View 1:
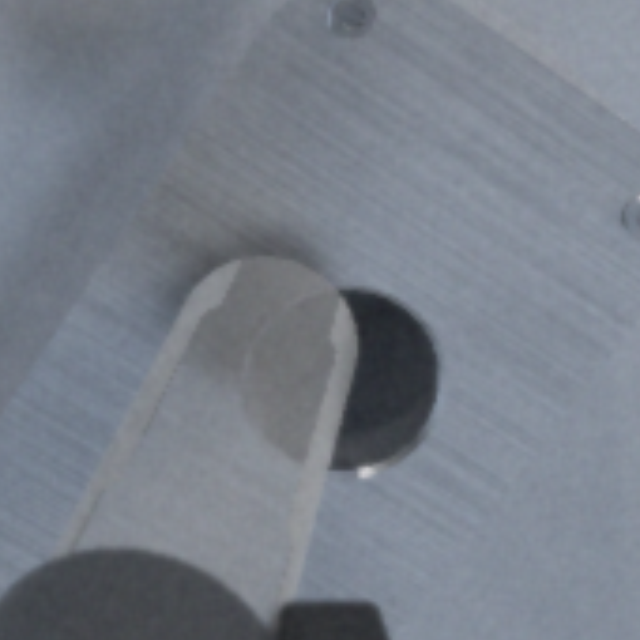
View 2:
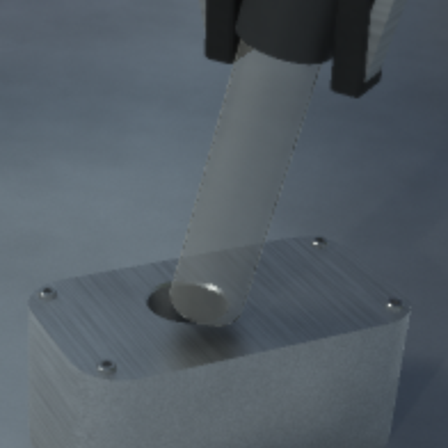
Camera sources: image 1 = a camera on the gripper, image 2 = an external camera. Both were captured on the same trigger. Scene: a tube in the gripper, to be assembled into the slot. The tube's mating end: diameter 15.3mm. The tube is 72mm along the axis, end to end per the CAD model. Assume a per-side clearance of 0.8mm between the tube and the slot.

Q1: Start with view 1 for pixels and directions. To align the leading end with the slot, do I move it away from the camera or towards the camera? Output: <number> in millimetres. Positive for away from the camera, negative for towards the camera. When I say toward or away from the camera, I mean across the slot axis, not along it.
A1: 7.1
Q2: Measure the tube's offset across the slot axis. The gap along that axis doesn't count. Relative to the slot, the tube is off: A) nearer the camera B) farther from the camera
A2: A
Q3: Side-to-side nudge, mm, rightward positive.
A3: 5.4 mm
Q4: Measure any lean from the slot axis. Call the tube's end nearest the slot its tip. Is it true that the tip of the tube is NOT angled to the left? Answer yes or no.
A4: yes
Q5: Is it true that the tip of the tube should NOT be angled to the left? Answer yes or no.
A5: no
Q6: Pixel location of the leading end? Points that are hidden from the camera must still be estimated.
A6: [268, 339]
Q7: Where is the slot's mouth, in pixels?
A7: [343, 384]
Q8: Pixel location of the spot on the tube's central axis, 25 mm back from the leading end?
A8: [223, 454]
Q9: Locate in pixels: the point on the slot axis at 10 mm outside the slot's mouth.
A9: [356, 426]
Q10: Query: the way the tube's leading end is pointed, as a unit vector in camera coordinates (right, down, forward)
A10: [0.15, -0.37, 0.92]
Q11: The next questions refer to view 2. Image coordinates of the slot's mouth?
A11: [187, 301]
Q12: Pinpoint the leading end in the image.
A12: [204, 306]
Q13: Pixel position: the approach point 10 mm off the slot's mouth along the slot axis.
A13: [190, 259]
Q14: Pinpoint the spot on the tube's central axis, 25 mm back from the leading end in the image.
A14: [235, 203]
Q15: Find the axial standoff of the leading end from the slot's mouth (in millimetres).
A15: 3.8
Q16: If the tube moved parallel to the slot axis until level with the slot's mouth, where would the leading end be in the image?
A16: [203, 321]
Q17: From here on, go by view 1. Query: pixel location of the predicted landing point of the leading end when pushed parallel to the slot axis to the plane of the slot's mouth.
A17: [265, 325]
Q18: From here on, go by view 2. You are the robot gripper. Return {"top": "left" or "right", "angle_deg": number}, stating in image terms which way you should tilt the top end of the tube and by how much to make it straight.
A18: {"top": "left", "angle_deg": 10.4}
